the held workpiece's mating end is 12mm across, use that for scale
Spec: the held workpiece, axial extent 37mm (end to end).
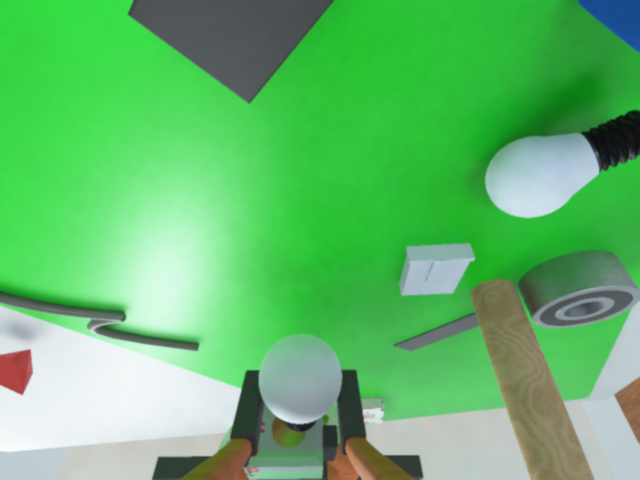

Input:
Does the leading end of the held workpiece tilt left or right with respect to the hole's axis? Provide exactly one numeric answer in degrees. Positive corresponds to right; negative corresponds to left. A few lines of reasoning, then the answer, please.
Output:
Leading end at (300,412)
30 mm back along its center line: (300,369)
If it were straight, that would be at (297,371)
The difference has a component of 3.0 px right
At about 3.86 px/mm, that's 3.0 / 3.86 = 0.8 mm
Its back end leans asin(0.8 / 30) = 2° that way, so its leading end points left
Answer: -2
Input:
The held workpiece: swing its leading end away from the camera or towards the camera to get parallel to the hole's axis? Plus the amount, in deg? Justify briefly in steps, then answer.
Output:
Leading end at (300,412)
30 mm back along its center line: (300,369)
If it were straight, that would be at (297,371)
The difference has a component of 1.4 px away from the camera
At about 3.72 px/mm, that's 1.4 / 3.72 = 0.4 mm
Its back end leans asin(0.4 / 30) = 1° that way, so its leading end points towards the camera
Answer: away, 1°
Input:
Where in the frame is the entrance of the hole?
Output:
(289,427)
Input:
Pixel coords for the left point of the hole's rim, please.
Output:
(271,430)
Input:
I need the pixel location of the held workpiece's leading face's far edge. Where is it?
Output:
(298,394)
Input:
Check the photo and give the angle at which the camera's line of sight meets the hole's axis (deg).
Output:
17°
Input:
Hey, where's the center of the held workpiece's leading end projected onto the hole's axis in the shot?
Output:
(287,413)
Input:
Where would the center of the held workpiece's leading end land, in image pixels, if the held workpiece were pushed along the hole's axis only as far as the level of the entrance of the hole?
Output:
(301,427)
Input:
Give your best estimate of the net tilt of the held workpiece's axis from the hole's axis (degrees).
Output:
2°
